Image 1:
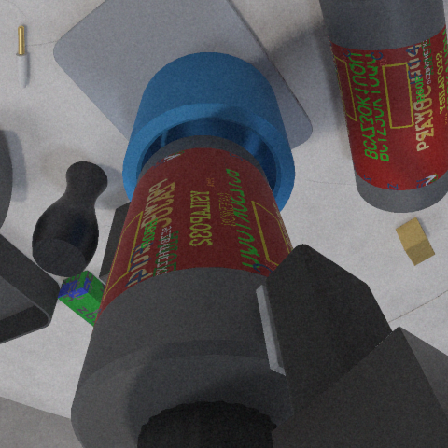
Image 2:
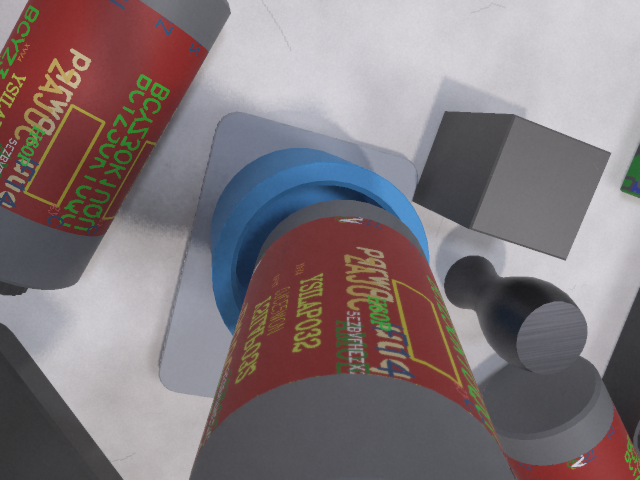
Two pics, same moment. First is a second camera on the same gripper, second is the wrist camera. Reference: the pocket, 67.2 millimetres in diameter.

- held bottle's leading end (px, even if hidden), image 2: (341, 280)
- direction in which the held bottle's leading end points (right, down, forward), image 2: [0.02, -0.36, 0.93]
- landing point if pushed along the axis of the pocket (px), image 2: (335, 273)
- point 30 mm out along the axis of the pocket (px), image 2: (342, 299)
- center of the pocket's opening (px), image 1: (208, 181)
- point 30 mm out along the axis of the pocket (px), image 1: (208, 222)
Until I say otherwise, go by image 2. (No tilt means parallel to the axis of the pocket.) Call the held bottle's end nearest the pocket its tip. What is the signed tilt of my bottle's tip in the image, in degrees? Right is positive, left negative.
12°
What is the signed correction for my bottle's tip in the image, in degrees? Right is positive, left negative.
-12°
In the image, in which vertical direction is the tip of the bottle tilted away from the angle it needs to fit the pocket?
Up
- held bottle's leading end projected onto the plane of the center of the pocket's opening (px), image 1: (202, 186)
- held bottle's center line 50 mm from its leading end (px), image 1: (204, 254)
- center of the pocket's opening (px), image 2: (324, 273)
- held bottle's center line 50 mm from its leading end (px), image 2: (343, 355)
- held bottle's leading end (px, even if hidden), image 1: (202, 198)
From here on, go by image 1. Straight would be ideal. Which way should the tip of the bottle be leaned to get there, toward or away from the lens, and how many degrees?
Toward the lens, 14°
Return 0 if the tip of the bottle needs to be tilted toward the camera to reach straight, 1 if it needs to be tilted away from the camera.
0
